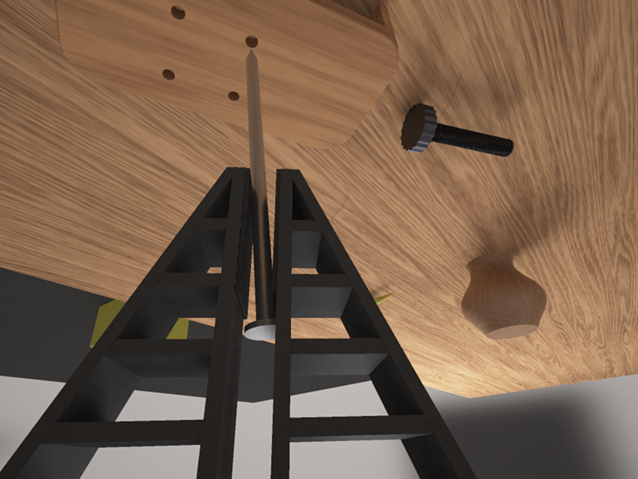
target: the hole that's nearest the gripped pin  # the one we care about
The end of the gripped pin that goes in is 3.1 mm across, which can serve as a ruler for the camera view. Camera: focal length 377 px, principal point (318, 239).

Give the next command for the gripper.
Tilt the gripped pin's rear end 4° left and 2° to the far side, pivoting on its tip. Then slide it straight in.
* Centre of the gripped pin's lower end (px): (251, 50)
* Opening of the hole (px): (251, 41)
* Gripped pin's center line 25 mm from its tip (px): (254, 112)
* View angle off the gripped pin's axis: 31°
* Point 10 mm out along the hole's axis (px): (250, 64)
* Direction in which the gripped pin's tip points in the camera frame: [-0.13, -0.84, 0.53]
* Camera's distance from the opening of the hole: 11.7 cm
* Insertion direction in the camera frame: [-0.06, -0.86, 0.51]
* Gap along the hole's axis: 4.1 mm
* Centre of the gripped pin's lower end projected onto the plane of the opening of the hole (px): (251, 41)
